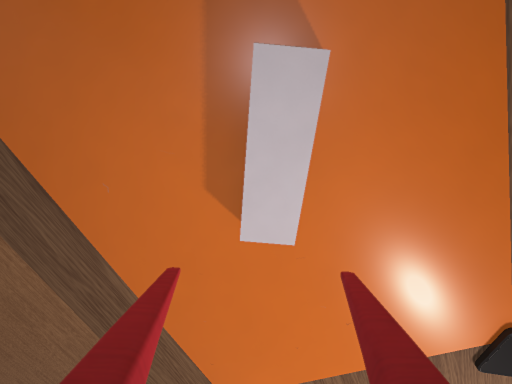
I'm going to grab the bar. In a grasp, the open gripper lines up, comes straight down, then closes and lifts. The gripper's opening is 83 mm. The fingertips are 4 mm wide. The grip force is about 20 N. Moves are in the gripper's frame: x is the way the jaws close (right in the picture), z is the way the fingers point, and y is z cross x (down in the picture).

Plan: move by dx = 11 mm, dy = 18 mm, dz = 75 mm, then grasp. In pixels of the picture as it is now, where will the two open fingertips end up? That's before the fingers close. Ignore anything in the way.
(222, 219) and (329, 221)

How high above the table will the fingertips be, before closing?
13 mm

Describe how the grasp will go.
It's held firmly, and lifts cleanly.

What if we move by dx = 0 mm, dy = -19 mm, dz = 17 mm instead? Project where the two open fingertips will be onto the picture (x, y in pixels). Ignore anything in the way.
(184, 220) and (338, 223)
